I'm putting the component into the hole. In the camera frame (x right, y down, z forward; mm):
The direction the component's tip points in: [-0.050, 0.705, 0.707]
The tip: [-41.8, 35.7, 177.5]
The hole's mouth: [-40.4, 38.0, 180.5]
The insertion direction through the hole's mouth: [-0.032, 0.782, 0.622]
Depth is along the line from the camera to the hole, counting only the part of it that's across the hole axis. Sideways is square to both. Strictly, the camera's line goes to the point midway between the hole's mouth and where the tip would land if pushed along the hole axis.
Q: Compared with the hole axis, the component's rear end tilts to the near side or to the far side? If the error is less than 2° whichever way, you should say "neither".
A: near side
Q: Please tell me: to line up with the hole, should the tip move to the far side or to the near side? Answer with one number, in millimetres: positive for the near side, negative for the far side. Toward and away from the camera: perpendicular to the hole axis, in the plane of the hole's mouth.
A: 0
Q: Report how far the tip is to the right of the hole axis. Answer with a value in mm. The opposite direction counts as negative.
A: -2
